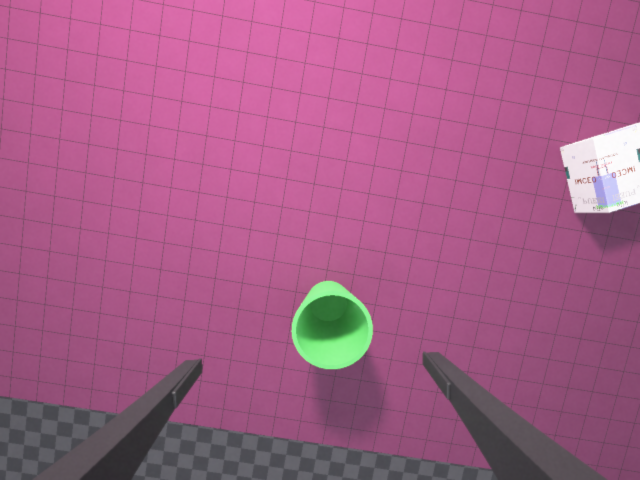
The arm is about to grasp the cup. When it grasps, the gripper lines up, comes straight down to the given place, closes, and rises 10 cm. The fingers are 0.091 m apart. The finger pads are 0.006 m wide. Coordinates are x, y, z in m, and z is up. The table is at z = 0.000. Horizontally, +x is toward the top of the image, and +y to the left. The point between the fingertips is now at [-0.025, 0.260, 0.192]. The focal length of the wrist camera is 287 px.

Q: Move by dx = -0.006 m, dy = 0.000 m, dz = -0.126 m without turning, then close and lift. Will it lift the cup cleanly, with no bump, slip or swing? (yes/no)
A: no
